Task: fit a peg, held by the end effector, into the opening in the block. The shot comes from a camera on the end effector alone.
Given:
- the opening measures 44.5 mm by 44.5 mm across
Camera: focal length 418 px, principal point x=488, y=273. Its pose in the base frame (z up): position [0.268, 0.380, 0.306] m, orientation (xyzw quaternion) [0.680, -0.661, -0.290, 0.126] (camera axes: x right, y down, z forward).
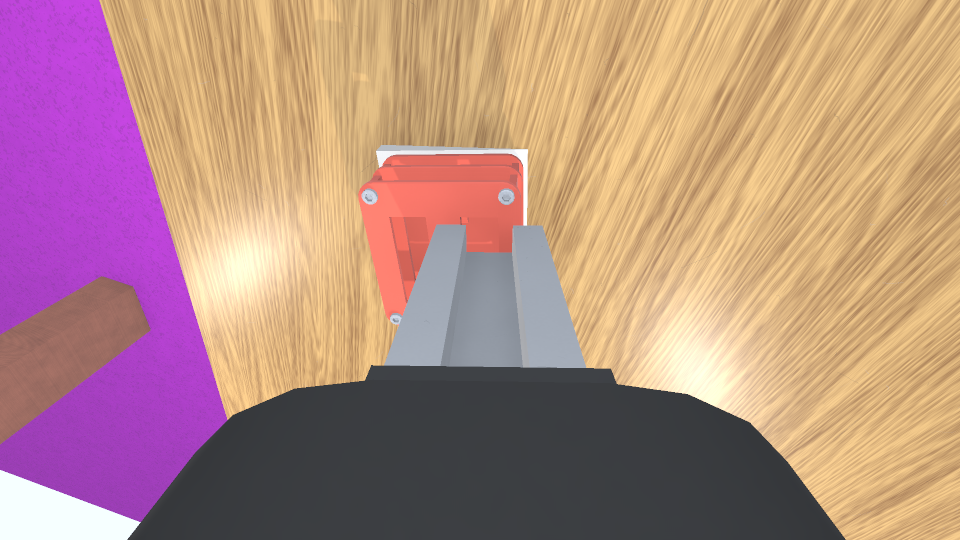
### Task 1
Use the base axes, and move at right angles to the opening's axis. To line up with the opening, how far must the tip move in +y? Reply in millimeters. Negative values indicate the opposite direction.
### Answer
+18.5
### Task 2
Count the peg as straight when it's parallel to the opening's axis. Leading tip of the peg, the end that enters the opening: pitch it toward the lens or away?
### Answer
Toward the lens
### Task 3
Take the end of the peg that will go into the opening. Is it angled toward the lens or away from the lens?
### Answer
Away from the lens
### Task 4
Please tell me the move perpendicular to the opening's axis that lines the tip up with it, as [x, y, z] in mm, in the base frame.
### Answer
[-2.0, 18.5, 2.4]
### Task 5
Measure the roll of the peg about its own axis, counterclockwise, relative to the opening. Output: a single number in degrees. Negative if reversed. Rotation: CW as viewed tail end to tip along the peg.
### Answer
-2.4
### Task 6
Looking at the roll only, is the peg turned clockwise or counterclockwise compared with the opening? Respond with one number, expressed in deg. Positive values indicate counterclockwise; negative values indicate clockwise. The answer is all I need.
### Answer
-2.4
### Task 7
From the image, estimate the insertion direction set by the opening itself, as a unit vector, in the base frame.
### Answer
[0.00, 0.13, -0.99]
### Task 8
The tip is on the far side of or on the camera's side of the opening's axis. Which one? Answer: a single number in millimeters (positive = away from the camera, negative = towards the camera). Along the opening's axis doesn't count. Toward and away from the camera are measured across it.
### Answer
-7.0
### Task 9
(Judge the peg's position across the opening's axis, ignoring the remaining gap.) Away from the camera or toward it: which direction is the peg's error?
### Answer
Toward the camera.
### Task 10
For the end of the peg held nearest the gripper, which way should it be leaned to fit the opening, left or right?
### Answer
left
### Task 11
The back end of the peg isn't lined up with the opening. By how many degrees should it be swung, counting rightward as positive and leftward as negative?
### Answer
-2.9°
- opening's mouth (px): x=448, y=263
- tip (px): x=489, y=271
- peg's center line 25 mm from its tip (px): x=488, y=302
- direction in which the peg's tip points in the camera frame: [0.01, -0.44, 0.90]
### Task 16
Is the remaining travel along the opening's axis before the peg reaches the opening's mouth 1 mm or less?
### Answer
no
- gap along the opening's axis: 8.2 mm
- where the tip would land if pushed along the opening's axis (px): x=491, y=260
